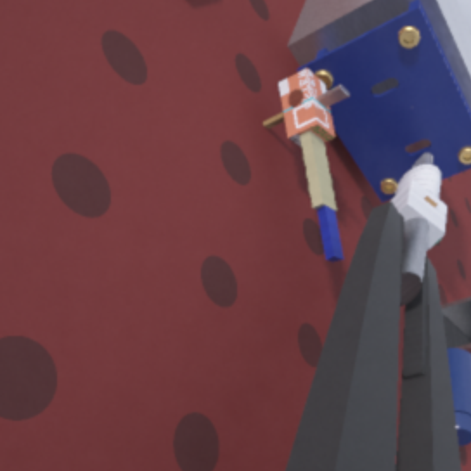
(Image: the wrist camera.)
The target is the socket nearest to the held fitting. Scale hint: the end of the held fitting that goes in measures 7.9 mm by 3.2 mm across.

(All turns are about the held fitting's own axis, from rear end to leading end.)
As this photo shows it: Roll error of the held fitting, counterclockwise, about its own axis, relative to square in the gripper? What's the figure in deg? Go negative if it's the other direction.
24
